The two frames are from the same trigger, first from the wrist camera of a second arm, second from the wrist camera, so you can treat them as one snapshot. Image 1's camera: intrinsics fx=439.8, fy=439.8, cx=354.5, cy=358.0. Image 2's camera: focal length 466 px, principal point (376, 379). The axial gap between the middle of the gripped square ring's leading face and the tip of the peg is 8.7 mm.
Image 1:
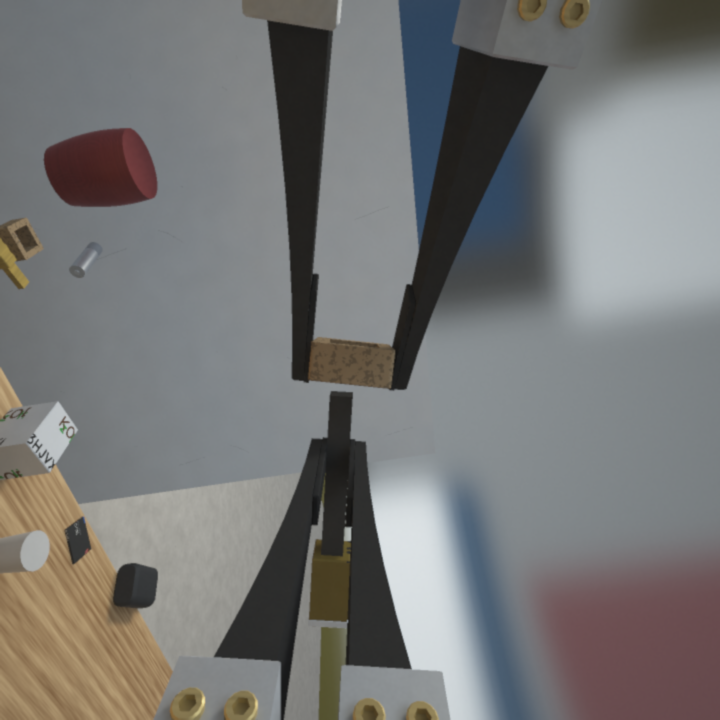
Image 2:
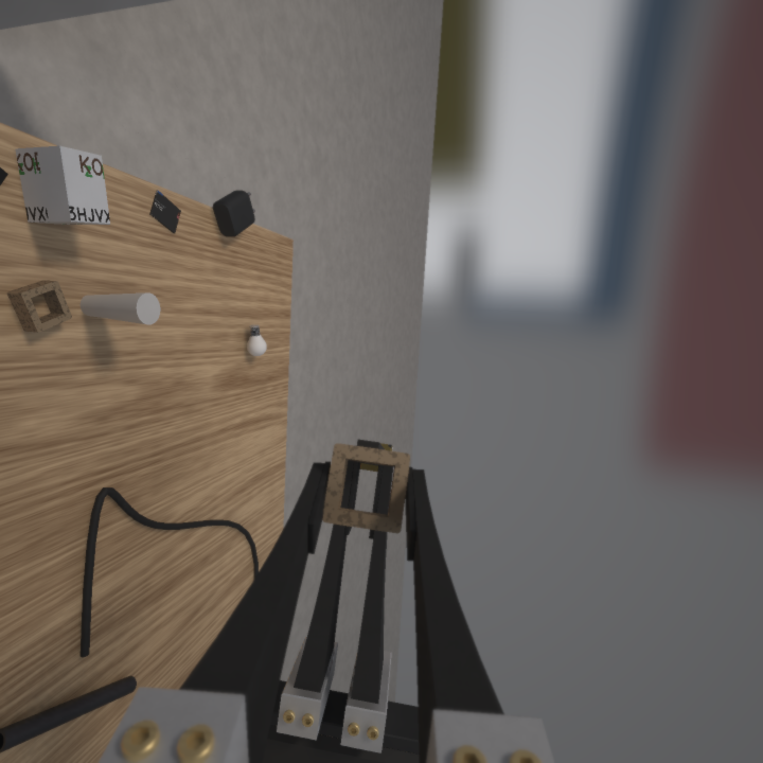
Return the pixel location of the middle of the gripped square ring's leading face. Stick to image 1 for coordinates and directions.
(349, 378)

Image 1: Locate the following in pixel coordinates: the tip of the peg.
(341, 393)

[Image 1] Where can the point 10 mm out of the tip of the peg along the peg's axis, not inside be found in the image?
(343, 368)

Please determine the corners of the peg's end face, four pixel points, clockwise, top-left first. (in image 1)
(331, 390), (353, 392), (352, 397), (329, 395)

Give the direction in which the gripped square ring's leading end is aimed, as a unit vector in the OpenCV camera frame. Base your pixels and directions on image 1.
[-0.11, 0.99, 0.11]

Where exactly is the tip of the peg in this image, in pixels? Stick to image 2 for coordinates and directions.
(366, 451)

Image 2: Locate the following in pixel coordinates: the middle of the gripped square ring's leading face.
(367, 487)

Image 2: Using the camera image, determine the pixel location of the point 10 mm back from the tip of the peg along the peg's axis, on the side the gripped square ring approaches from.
(365, 450)

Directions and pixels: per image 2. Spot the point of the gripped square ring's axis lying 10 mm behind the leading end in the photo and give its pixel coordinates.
(367, 487)

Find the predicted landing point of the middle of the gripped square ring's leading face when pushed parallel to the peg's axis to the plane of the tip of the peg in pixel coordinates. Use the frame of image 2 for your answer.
(369, 486)

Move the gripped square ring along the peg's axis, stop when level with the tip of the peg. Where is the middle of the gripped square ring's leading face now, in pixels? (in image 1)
(348, 402)

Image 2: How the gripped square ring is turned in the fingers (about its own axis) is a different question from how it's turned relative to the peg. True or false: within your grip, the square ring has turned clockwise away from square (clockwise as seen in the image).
True

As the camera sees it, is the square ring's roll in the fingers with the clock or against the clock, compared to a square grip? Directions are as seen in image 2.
with the clock

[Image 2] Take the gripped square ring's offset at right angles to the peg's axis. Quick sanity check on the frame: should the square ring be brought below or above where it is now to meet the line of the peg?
Above

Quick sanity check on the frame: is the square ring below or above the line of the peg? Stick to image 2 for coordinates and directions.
Below

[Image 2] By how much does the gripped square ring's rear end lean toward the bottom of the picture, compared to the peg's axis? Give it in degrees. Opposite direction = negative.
-1

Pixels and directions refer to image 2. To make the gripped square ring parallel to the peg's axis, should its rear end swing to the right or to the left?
left

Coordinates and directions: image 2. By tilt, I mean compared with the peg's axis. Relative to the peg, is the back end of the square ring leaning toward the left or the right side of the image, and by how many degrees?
Toward the right side, 3 degrees

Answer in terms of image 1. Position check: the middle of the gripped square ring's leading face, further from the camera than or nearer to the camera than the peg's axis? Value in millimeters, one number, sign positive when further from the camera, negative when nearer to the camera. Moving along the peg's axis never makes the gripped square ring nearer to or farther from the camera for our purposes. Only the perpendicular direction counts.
-13.4

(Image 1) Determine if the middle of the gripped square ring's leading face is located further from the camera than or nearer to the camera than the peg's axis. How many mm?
13.4 mm nearer
